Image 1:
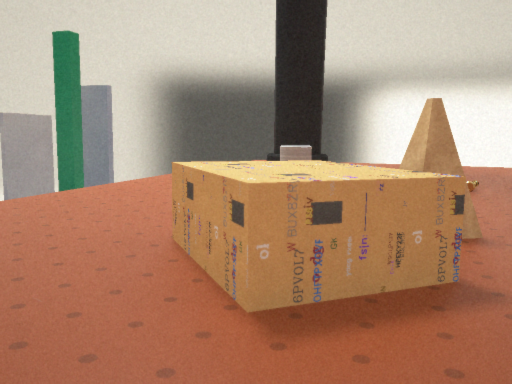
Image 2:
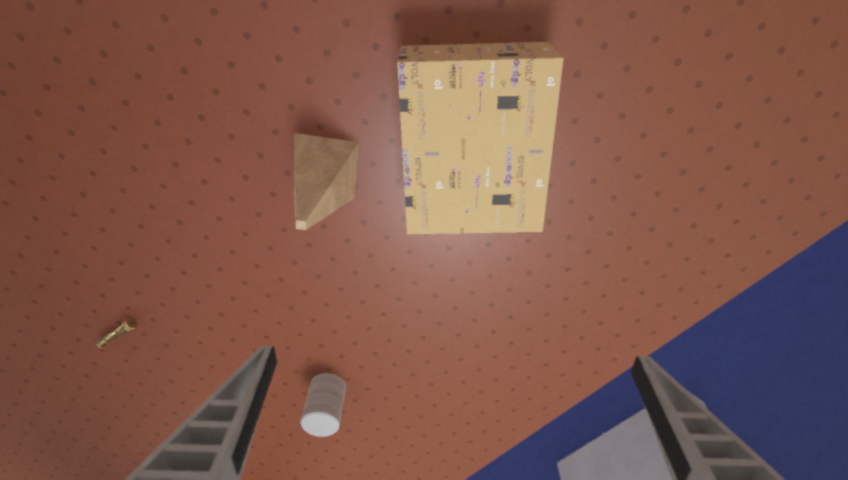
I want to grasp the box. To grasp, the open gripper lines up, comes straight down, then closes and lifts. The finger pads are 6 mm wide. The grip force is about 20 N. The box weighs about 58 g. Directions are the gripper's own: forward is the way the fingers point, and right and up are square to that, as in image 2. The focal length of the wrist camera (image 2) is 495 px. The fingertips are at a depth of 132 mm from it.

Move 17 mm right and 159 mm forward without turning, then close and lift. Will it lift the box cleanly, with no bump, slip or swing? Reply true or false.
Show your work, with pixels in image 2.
Open fingertips: (385, 135) and (563, 140)
Their height above the table: 12 mm
Way in: clear.
The fingers overlap it by 23 mm from their tips.
Width at the pads: 73 mm
Once gripped, the pads press on it head-on.
Weight: about 58 g
Center of mass: (474, 142), 0 mm horizontally from the middle of where it's gripped
The pads can hold that.
Answer: true

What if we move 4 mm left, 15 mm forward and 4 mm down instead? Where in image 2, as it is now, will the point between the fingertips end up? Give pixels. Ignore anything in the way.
(437, 330)

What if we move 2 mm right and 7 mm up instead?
(465, 340)
